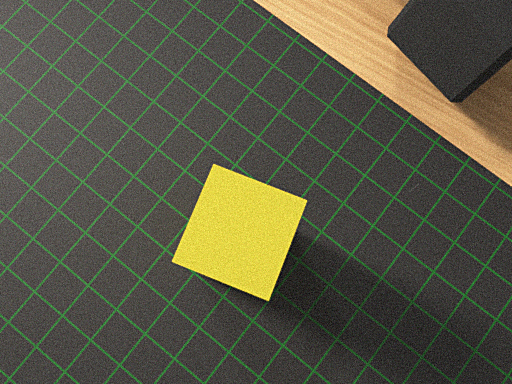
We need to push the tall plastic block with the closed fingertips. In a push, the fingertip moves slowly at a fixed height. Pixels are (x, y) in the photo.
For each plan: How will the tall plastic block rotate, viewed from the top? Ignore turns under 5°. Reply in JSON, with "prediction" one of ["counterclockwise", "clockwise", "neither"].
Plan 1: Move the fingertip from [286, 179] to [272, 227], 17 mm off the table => {"prediction": "clockwise"}
